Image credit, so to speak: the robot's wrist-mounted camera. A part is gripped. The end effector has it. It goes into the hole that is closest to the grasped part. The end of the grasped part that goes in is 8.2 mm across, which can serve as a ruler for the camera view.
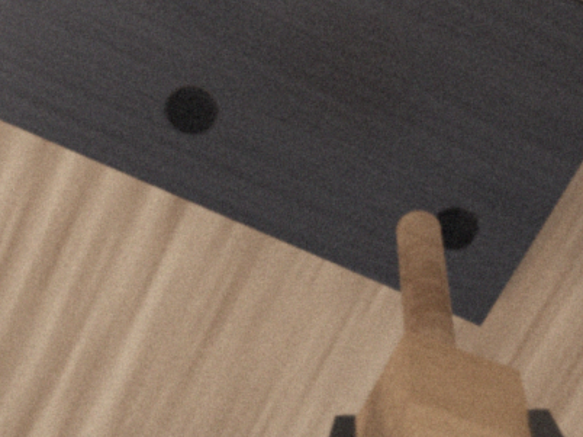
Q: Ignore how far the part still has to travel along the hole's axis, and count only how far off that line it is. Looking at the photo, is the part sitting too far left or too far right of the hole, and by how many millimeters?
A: Too far left, 6.9 mm
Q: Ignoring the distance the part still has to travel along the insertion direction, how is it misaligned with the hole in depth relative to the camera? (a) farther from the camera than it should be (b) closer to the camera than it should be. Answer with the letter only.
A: b
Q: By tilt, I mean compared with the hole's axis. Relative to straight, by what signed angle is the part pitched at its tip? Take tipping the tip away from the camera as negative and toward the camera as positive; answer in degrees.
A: +4.6°
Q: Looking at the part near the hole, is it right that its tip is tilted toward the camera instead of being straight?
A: Yes
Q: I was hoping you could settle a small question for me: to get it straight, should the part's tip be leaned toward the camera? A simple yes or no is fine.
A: No
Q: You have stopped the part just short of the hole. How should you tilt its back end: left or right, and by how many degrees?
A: Right, 6.2°
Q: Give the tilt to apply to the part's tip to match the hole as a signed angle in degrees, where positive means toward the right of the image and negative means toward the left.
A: -6.2°
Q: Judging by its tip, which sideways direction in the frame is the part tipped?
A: Right
